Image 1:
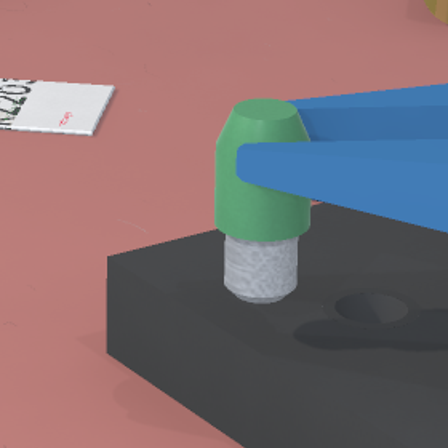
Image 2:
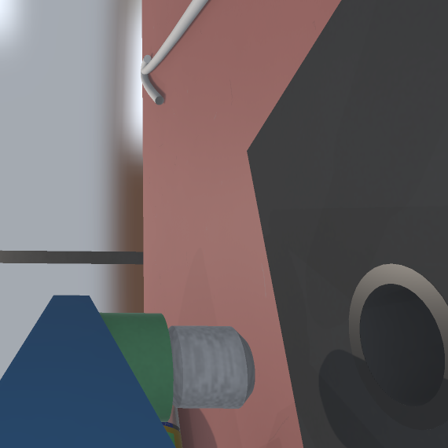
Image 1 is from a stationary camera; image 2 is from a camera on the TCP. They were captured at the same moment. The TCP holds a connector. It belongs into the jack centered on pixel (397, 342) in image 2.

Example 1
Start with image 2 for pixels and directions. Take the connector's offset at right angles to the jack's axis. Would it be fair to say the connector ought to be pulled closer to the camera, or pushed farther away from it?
pulled
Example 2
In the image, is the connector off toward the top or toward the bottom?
Bottom
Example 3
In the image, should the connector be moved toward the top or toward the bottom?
Top
